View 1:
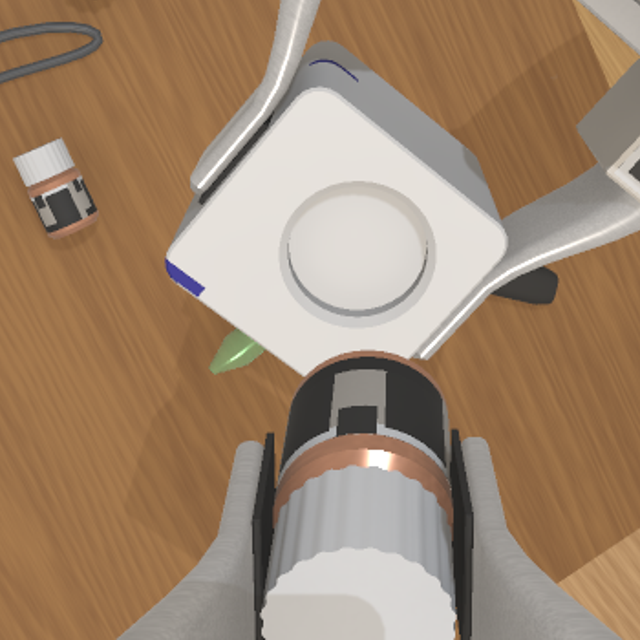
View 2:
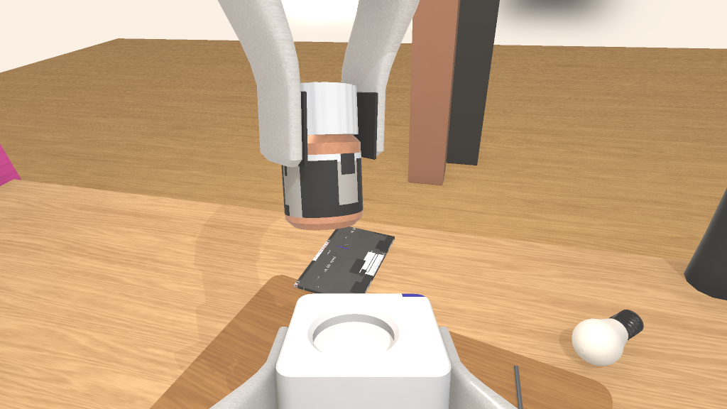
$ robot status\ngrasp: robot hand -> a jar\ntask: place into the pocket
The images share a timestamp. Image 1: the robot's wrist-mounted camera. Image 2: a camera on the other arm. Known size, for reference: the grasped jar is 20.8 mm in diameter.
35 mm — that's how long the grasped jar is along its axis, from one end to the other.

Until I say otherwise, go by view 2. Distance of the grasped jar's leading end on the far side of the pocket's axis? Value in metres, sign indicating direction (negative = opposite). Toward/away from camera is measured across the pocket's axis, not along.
0.0073
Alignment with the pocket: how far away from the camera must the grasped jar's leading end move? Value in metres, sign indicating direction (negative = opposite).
-0.0073
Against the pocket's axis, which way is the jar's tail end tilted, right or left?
left
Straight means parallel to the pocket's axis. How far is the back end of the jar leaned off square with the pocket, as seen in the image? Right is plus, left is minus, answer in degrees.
-2°
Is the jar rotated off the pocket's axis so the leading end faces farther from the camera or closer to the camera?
closer
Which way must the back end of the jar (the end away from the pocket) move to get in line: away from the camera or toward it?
Toward it
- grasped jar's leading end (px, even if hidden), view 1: [369, 408]
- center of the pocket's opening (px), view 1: [357, 256]
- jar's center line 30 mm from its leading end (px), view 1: [360, 583]
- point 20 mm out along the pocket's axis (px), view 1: [357, 311]
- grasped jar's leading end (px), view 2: [324, 223]
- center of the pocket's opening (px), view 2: [353, 330]
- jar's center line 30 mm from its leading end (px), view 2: [319, 109]
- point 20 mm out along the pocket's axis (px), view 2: [353, 261]
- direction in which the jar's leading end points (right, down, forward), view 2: [0.03, 0.99, 0.15]
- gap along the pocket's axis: 0.0282 m
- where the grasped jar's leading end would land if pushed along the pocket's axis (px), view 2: [327, 317]
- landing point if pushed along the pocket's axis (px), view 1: [367, 315]
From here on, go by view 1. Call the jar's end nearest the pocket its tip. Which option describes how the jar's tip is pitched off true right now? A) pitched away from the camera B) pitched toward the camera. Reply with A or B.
B
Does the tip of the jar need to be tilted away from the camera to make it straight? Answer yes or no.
yes
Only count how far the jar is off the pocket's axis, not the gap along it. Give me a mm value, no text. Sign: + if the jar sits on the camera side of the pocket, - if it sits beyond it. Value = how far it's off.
-10.2
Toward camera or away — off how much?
10.2 mm away from the camera.
